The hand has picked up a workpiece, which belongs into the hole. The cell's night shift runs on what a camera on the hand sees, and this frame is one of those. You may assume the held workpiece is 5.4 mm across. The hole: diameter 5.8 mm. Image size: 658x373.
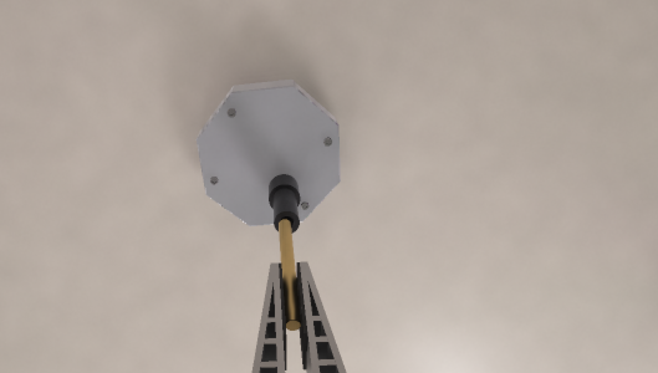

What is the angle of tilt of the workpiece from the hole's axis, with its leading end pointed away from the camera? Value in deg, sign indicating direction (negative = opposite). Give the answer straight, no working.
-9.0
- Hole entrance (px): (286,222)
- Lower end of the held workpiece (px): (284,224)
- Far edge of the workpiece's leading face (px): (285,229)
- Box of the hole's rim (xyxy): [280, 216, 293, 228]
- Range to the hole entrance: 21.5 cm
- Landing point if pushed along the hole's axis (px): (284,219)
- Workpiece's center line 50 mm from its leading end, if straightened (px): (290,286)
